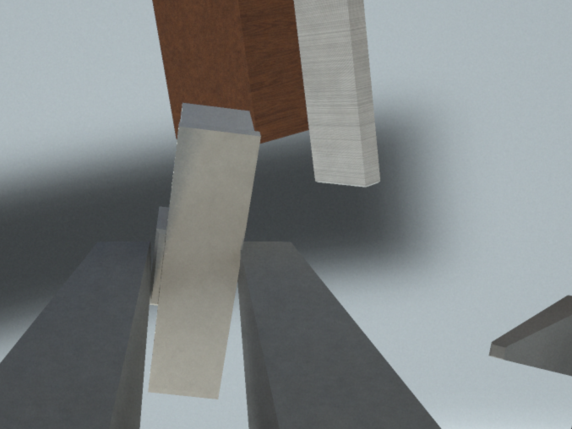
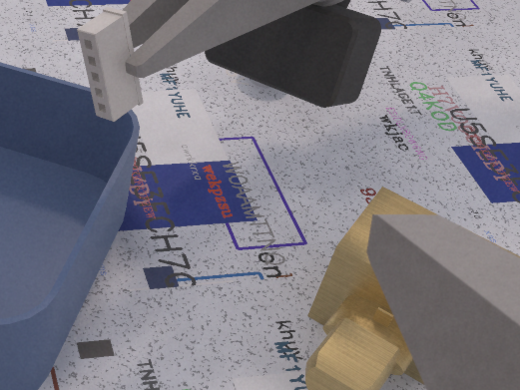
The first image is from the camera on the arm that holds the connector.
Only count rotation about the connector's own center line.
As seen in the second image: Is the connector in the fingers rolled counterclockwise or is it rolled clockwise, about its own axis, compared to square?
counterclockwise
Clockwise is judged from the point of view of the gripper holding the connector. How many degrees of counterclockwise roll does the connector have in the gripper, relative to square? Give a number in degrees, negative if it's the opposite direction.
-7.0
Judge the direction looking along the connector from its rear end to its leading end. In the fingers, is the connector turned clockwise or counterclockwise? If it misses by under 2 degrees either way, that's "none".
clockwise
